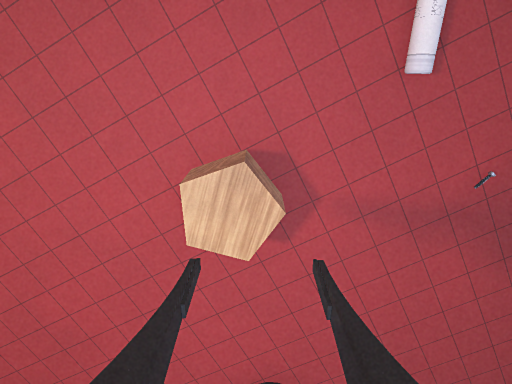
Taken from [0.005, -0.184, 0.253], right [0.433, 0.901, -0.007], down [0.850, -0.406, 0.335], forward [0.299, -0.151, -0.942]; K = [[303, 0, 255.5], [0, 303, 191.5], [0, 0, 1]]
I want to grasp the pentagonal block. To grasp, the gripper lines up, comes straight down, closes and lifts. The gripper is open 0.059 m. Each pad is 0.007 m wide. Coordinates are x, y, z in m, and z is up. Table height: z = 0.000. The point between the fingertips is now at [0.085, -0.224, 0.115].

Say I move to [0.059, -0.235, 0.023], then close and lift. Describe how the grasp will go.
A finger hits the pentagonal block on the way in.

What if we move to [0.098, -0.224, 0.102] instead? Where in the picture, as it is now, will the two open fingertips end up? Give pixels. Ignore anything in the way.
[215, 267] and [316, 268]

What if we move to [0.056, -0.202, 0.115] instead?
[210, 200] and [331, 201]
